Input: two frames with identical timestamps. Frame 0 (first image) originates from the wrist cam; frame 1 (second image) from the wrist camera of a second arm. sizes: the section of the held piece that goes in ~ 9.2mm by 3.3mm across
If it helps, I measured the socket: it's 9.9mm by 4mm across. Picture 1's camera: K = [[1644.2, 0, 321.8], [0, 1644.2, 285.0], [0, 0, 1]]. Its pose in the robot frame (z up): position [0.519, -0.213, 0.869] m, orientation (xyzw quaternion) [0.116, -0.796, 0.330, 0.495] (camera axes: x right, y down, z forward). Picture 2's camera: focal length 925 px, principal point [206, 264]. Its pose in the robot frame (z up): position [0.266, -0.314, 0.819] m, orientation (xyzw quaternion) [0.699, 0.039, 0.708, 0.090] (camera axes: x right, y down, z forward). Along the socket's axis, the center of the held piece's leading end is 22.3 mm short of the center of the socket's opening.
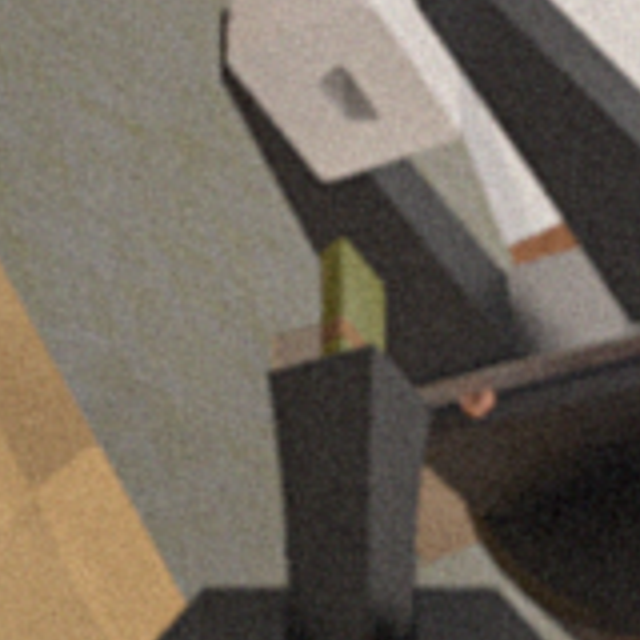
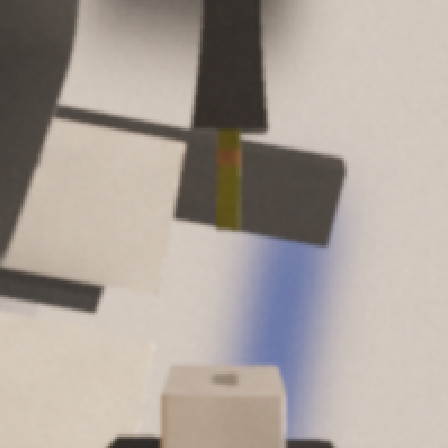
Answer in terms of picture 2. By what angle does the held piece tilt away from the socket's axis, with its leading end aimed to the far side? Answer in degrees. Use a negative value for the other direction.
0
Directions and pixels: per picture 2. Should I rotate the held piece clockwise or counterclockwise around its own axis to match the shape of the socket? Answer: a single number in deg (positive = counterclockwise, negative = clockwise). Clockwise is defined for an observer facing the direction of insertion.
0
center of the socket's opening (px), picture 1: [346, 97]
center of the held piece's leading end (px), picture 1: [348, 265]
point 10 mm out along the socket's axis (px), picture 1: [346, 170]
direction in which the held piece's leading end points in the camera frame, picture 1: [0.00, -0.81, 0.58]
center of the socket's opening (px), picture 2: [223, 379]
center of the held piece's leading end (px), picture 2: [227, 230]
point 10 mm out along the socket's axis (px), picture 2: [225, 312]
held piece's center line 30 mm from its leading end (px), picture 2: [231, 23]
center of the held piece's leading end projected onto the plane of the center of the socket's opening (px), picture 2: [225, 379]
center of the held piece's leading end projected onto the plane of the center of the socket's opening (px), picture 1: [348, 97]
